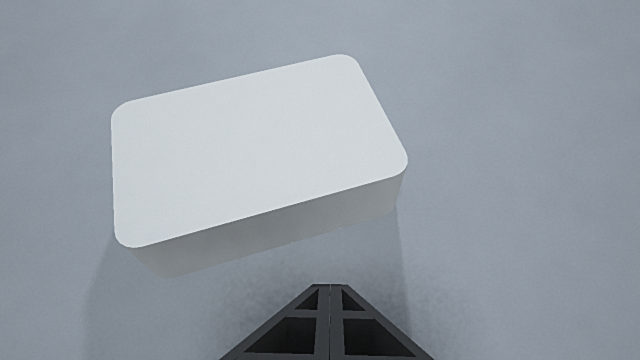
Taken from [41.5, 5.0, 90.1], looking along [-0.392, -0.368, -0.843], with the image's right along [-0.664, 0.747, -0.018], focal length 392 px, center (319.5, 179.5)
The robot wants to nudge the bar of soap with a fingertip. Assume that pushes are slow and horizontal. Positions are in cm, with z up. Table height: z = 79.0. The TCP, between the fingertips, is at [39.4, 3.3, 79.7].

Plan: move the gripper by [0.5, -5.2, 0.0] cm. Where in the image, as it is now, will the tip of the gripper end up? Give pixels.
[188, 207]

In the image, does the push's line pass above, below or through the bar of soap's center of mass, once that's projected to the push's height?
Below it

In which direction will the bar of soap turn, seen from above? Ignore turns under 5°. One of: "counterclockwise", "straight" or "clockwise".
clockwise
